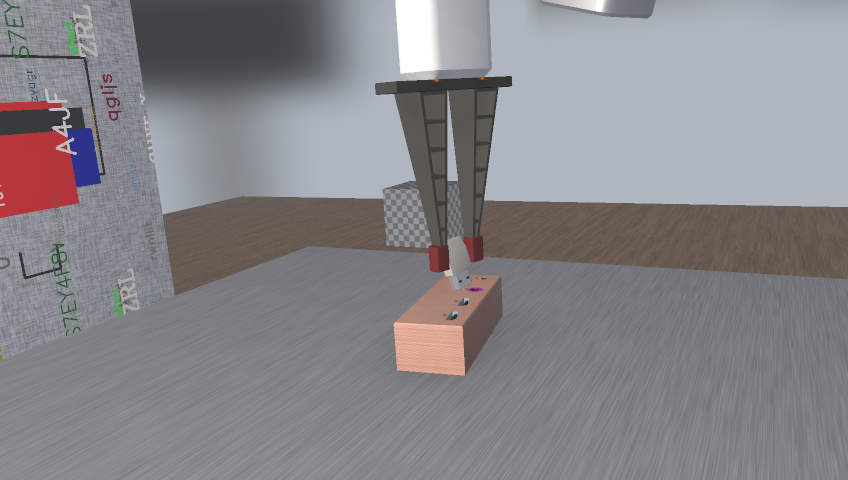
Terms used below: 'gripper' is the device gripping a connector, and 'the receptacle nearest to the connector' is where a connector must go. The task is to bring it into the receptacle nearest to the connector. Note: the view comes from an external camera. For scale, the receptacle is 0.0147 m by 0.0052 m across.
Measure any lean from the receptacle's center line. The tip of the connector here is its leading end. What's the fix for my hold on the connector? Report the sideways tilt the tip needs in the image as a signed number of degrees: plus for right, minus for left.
-14°

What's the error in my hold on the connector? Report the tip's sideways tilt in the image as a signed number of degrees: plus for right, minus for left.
14°
